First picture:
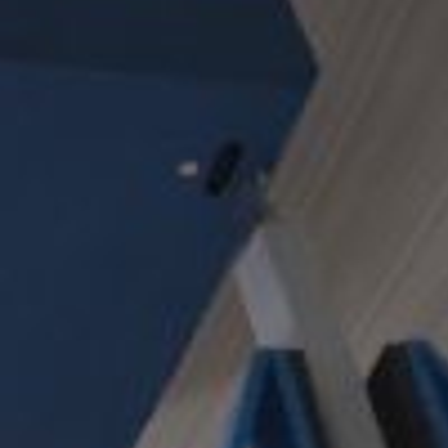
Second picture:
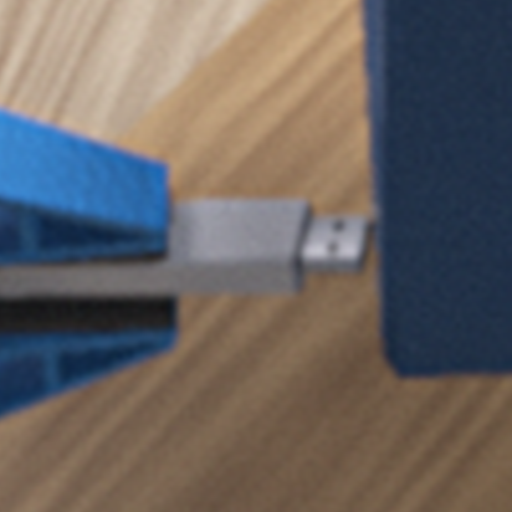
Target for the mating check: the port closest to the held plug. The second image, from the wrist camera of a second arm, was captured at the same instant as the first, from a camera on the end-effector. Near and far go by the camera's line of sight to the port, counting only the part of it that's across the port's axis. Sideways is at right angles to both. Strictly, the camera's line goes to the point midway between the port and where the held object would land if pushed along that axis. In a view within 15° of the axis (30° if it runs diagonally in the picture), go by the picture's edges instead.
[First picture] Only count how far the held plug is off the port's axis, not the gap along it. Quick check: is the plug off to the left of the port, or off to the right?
It's off to the right.
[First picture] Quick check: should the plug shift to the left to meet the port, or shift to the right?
It should shift to the left.
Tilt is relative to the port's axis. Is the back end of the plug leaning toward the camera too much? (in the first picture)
No
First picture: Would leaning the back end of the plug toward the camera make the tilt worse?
No
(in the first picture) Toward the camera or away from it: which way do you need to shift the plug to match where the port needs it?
Toward
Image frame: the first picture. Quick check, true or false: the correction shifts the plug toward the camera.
True
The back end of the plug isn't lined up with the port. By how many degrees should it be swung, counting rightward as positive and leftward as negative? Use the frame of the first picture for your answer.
-4°
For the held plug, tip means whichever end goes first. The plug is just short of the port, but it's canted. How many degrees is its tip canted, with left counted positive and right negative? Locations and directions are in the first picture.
+4°
